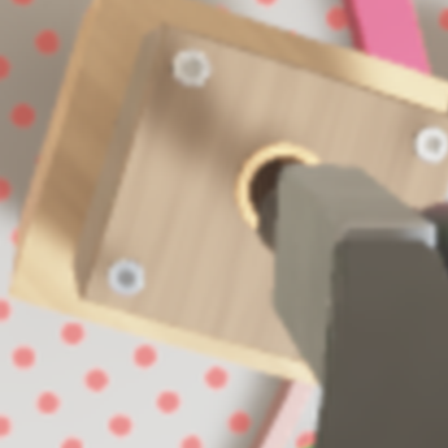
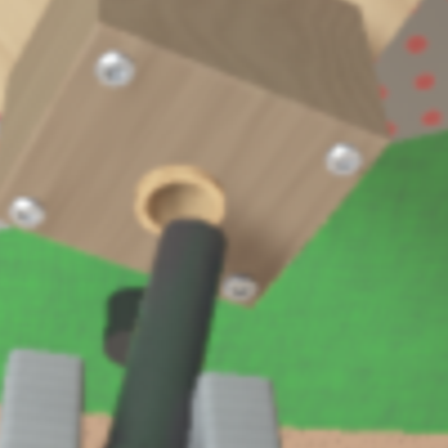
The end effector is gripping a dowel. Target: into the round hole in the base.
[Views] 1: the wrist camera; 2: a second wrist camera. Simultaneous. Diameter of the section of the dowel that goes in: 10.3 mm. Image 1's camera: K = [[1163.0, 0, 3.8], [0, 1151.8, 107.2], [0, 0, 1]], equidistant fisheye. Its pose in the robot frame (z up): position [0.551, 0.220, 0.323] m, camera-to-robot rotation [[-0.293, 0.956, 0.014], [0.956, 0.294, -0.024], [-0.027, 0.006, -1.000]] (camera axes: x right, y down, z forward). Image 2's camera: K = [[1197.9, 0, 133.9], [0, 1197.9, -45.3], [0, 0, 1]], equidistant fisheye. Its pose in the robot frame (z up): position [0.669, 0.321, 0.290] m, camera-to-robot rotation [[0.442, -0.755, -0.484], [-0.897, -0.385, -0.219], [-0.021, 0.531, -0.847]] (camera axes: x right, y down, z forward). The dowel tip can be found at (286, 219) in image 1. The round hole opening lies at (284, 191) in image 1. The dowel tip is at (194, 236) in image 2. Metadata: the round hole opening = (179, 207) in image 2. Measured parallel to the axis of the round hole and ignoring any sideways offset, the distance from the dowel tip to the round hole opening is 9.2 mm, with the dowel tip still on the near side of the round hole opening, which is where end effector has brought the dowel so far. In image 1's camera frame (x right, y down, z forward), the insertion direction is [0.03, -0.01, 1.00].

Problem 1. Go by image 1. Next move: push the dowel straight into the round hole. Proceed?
No. Tilt the dowel's rear end 9.8 degrees left, pivoting on its tip. Move the dowel 2 mm right and 3 mm up in the image. Then guide it straight in.
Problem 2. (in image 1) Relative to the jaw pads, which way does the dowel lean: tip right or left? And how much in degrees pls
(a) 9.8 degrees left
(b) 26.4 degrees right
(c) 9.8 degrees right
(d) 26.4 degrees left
a
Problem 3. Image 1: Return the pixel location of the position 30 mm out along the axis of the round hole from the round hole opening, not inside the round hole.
(335, 210)
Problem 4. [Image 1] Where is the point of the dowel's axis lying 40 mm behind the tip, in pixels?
(424, 257)
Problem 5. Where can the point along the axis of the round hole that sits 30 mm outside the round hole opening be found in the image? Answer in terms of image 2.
(181, 356)
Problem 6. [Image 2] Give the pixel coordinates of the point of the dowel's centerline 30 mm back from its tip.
(159, 389)
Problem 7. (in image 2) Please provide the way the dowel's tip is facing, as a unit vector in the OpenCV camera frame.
[0.19, -0.49, 0.85]
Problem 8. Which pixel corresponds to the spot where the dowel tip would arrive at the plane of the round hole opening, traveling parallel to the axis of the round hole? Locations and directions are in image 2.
(193, 193)
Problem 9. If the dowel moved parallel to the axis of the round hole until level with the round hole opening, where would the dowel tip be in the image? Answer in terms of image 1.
(273, 213)
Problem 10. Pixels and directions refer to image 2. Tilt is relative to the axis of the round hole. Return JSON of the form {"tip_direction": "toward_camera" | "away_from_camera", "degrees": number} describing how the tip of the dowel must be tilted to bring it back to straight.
{"tip_direction": "toward_camera", "degrees": 2.4}
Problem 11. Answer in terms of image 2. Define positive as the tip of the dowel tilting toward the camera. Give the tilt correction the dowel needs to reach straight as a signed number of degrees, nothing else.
2.4
